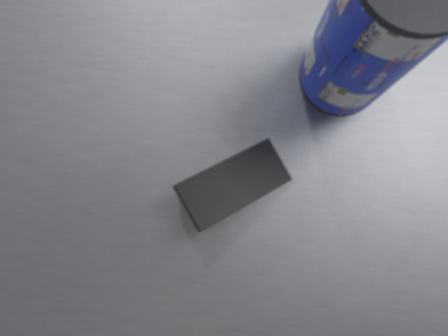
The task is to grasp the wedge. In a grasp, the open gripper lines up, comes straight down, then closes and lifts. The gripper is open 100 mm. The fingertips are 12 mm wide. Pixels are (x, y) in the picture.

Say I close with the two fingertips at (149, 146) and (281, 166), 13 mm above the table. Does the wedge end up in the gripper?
No.
